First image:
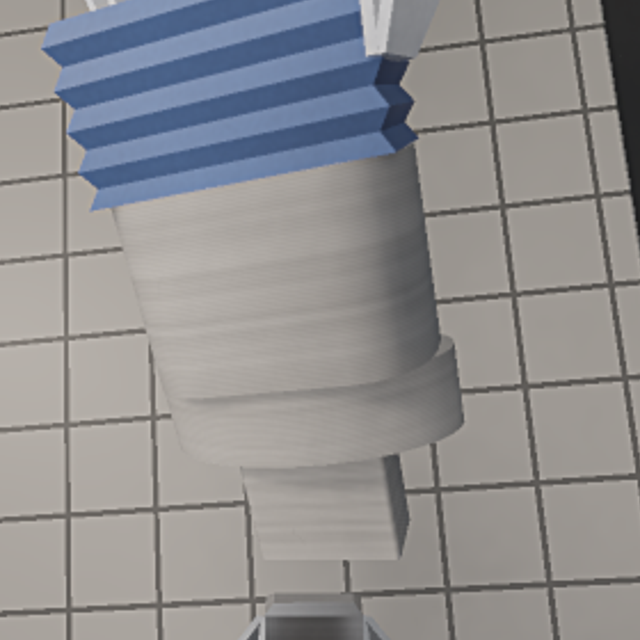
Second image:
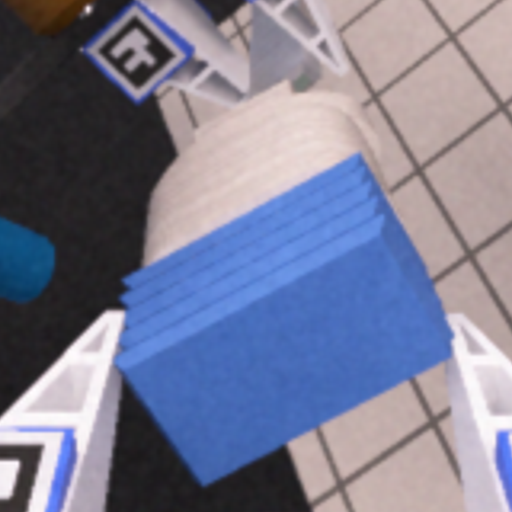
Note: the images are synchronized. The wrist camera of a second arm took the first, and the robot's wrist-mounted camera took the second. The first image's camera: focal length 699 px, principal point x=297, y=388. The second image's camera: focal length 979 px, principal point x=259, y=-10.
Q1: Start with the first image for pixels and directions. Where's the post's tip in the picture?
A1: x=313, y=597

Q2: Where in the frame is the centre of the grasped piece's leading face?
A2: x=337, y=539

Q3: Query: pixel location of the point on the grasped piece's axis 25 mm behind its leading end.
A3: x=305, y=388

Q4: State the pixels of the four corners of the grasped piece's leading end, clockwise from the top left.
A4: x=283, y=521, x=410, y=518, x=400, y=561, x=262, y=561

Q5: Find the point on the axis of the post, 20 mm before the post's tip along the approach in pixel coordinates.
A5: x=312, y=484

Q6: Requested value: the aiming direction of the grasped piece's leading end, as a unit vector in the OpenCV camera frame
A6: [0.20, 0.92, 0.34]

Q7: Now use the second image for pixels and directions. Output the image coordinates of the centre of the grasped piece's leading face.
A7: x=254, y=127

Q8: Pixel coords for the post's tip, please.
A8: x=285, y=96

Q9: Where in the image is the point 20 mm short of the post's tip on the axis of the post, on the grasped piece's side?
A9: x=286, y=152

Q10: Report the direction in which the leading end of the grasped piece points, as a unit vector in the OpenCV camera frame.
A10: [-0.06, -0.24, 0.97]

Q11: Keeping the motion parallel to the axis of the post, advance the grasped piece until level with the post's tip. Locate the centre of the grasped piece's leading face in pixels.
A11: x=254, y=91

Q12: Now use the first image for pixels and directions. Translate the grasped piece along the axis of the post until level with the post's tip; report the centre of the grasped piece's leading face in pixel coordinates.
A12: x=337, y=615

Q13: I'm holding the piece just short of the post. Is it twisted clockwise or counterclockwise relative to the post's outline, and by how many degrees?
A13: Clockwise, 16 degrees.

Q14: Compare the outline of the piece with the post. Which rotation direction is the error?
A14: Clockwise

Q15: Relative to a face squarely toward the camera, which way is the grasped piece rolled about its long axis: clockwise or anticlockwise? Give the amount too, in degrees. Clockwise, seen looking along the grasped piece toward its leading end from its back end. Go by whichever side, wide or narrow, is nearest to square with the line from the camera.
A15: 20 deg clockwise

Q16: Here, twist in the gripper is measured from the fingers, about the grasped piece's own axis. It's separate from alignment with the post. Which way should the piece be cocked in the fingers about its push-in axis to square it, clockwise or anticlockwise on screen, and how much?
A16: clockwise, 29°

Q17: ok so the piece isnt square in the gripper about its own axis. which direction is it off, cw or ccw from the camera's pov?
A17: ccw

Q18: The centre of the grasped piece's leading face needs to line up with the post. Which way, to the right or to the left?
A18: Left

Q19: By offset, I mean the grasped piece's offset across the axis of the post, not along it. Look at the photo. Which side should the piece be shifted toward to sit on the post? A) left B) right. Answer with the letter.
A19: A

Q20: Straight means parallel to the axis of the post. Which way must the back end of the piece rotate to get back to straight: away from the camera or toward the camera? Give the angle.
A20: Away from the camera, 5°

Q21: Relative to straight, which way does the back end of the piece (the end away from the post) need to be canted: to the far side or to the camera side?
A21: Far side

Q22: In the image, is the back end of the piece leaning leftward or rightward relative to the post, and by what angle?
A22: Leftward, 10°

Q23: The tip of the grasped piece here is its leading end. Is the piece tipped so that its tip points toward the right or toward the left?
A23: Its tip points toward the right.

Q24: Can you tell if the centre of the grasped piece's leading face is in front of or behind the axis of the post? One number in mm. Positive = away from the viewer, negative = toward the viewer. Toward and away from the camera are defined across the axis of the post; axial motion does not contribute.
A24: -5

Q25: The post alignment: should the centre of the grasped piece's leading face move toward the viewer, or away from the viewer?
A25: Away

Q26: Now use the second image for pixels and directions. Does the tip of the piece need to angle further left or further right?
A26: Further right

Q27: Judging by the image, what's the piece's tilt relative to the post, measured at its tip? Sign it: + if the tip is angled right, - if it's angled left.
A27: -4°
